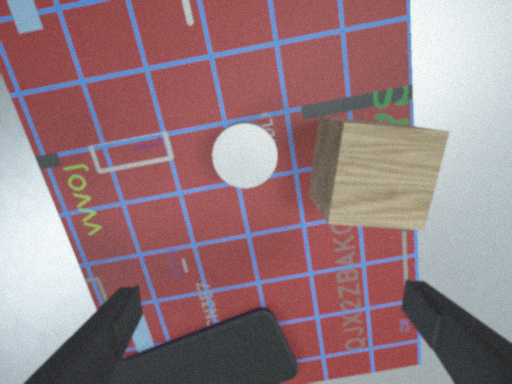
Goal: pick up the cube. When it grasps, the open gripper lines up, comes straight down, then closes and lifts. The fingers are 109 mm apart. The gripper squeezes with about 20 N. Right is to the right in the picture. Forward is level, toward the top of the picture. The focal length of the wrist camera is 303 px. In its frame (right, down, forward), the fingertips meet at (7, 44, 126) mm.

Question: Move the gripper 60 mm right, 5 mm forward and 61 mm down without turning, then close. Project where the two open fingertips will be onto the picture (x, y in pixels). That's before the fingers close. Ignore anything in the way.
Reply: (274, 227) and (452, 224)

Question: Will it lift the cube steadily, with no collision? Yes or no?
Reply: No

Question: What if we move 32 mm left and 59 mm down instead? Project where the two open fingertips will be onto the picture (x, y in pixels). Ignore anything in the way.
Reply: (120, 238) and (303, 235)

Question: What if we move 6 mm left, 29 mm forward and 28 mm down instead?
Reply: (142, 210) and (370, 207)

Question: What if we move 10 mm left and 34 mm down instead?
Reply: (143, 259) and (352, 255)
